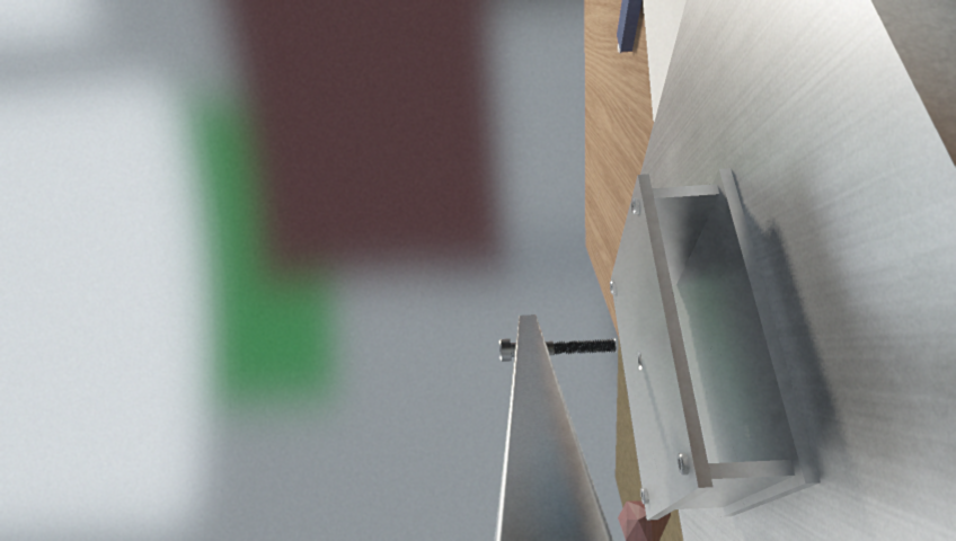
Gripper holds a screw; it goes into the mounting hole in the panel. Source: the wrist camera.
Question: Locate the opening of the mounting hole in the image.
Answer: (639, 360)
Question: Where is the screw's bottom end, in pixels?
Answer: (615, 345)
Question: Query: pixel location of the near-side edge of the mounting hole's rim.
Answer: (641, 360)
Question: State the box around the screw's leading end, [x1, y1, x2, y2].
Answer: [614, 338, 616, 352]
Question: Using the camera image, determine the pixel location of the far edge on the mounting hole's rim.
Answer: (638, 360)
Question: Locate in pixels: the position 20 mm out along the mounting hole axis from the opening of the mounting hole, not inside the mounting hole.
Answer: (564, 364)
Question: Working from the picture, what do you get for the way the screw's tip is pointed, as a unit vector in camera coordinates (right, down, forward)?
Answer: [1.00, -0.05, -0.07]
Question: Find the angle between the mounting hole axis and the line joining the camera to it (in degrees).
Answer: 79 deg
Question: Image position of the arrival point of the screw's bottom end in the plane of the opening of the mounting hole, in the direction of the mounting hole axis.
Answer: (637, 344)
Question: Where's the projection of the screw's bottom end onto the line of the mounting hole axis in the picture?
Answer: (617, 361)
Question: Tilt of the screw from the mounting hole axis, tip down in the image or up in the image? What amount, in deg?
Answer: Down, 1 deg
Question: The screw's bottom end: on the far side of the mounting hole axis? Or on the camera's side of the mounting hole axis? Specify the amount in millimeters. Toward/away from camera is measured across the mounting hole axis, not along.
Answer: Far side, 1.5 mm
